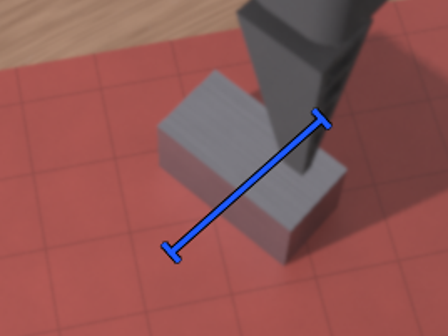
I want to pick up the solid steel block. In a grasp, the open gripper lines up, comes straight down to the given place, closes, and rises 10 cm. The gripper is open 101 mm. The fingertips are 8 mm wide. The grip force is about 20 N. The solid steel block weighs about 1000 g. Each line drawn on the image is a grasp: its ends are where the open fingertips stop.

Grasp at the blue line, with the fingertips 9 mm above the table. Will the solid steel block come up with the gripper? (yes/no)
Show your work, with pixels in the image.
Open fingertips: (171, 252) and (321, 118)
Way in: clear.
The fingers overlap it by 31 mm from their tips.
Width at the pads: 40 mm
Once gripped, the pads press on it head-on.
Weight: about 1000 g
Center of mass: (249, 167), 3 mm horizontally from the middle of where it's gripped
The pads can hold that.
Answer: yes
